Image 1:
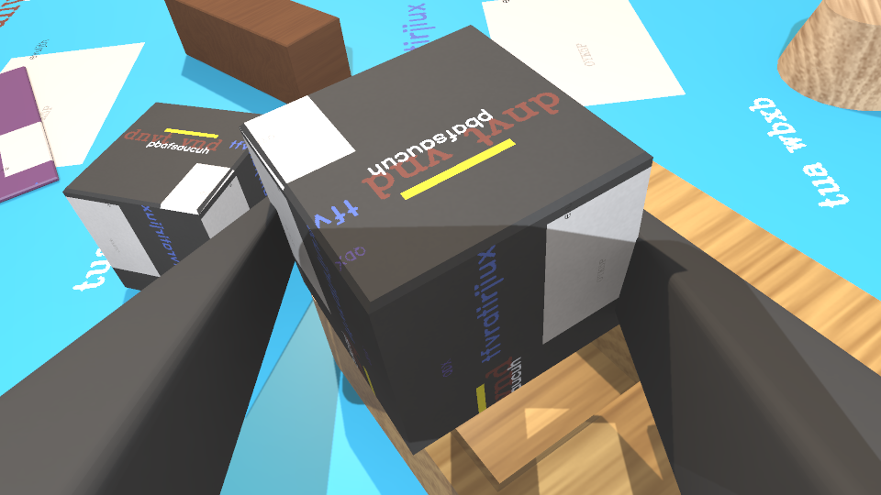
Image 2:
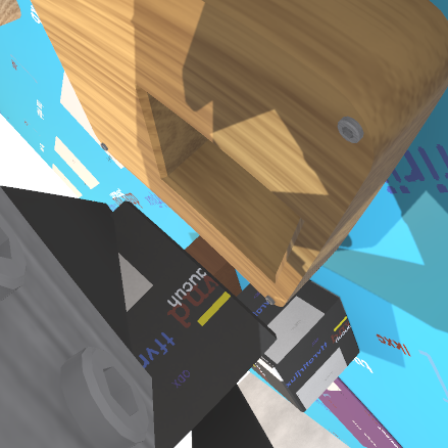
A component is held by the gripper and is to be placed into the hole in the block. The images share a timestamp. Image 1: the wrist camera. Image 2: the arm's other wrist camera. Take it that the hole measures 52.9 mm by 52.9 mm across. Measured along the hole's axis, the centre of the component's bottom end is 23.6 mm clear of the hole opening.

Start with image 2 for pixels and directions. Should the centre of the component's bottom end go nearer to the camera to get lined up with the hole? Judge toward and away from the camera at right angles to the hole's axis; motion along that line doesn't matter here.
no
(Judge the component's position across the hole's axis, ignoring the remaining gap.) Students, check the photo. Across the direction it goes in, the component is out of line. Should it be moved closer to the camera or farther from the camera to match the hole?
Farther
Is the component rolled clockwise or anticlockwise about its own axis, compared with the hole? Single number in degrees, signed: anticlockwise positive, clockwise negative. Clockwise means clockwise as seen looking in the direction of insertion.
-3
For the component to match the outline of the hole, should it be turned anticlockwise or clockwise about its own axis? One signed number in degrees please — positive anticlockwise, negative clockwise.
3
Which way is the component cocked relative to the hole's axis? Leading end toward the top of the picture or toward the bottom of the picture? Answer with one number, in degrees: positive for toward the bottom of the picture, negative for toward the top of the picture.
-2
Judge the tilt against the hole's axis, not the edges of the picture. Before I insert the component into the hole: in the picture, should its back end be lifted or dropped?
Lifted
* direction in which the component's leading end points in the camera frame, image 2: [0.70, -0.71, 0.09]
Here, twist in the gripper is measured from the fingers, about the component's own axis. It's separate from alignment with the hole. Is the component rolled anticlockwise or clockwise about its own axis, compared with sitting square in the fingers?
anticlockwise
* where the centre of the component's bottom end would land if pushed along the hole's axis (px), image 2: (257, 231)
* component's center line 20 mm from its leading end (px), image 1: (445, 241)
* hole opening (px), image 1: (518, 333)
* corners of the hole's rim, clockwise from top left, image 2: (140, 90), (296, 218), (271, 278), (163, 179)
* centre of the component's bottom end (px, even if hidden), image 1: (454, 303)
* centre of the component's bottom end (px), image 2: (198, 288)
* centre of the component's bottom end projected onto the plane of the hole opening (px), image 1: (461, 367)
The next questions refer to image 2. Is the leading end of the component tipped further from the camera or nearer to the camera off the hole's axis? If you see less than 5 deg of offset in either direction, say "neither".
neither
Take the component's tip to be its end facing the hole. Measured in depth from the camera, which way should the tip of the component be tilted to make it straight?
Toward the camera
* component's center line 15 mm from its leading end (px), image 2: (160, 327)
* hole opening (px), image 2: (215, 193)
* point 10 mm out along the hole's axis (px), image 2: (191, 216)
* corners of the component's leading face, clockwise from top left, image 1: (310, 285), (482, 194), (614, 324), (415, 450)
